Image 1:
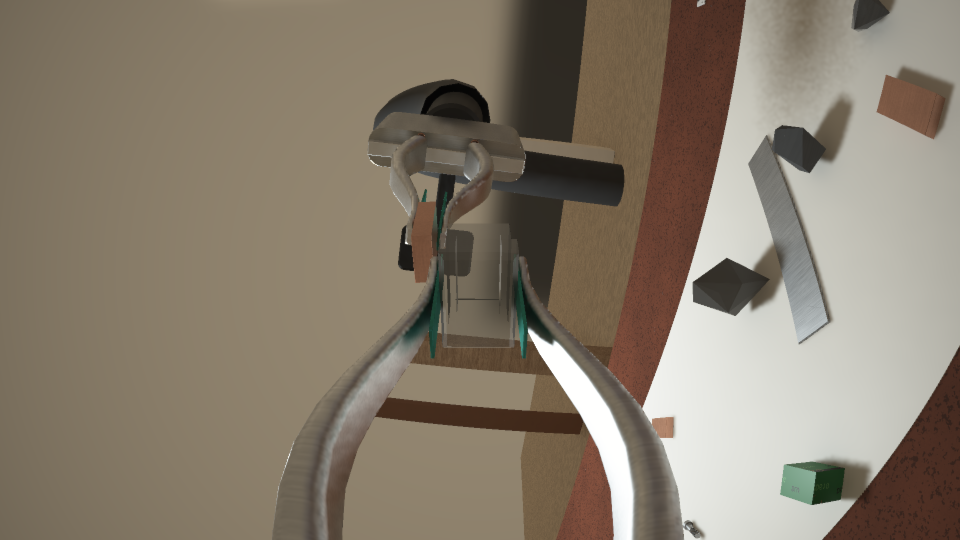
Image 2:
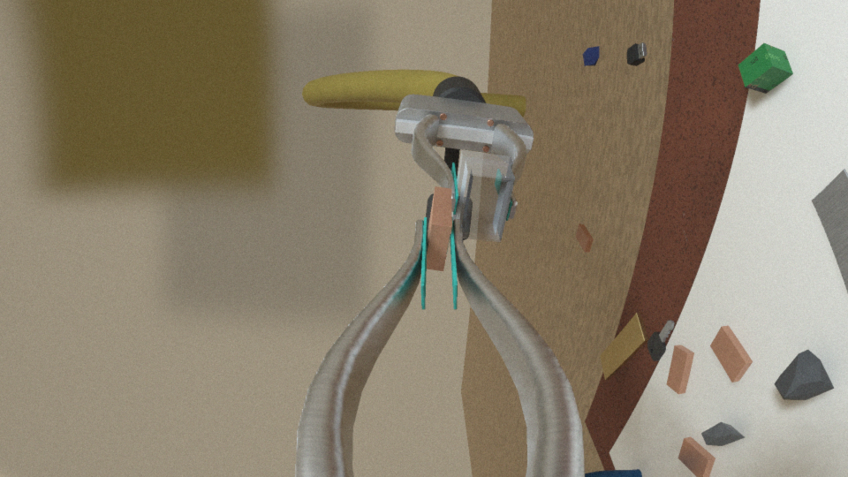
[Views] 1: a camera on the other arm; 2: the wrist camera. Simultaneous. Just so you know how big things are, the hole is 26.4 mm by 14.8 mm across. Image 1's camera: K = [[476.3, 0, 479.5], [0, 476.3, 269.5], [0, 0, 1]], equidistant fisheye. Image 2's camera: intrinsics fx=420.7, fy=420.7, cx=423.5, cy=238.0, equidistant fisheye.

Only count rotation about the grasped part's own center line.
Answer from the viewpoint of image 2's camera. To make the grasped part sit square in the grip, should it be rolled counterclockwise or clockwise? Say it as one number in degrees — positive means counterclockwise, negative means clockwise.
9.3
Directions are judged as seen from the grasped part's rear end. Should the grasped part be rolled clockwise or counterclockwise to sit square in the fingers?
Counterclockwise
